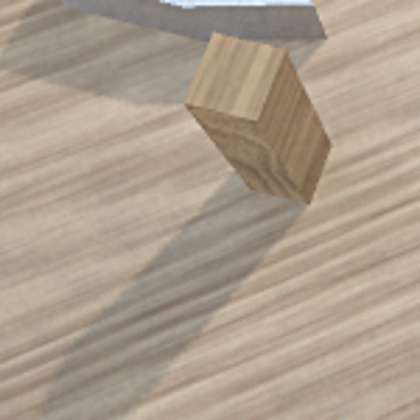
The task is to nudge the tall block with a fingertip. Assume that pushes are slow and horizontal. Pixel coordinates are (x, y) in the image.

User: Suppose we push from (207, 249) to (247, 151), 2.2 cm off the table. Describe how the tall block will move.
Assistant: It slides, and turns clockwise by about 15° (seen from above).
